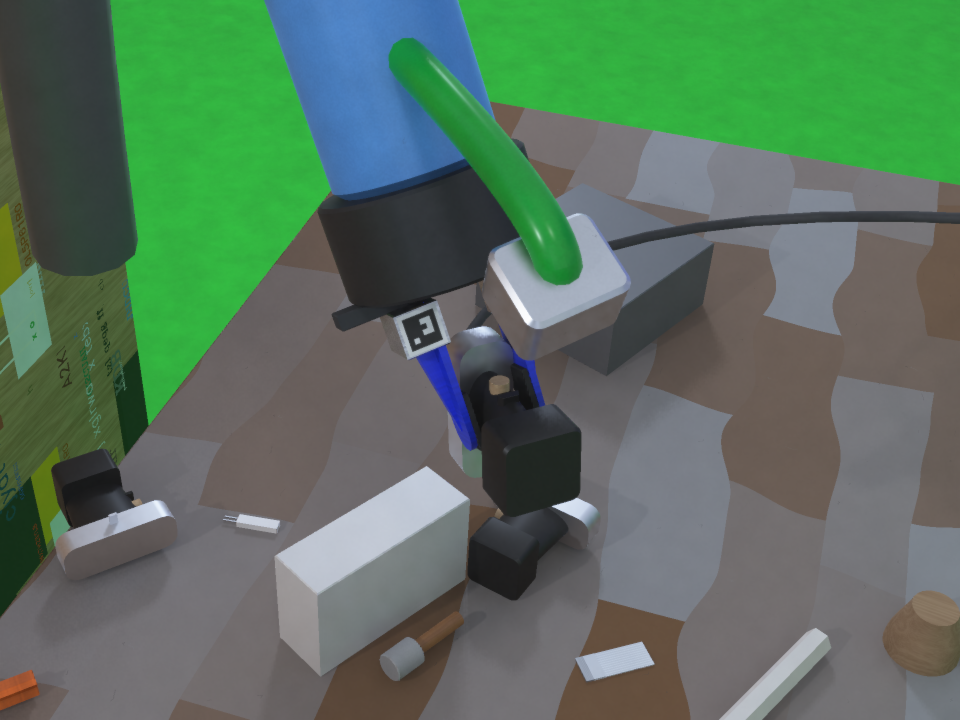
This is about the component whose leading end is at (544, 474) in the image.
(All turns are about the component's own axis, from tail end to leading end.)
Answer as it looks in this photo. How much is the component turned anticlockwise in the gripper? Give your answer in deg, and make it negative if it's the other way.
-10.5

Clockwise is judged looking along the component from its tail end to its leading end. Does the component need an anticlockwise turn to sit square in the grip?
No

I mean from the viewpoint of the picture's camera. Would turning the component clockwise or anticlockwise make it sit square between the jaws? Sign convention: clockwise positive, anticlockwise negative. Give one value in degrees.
-10.5

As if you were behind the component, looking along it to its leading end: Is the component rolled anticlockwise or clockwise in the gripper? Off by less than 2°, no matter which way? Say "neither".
Anticlockwise
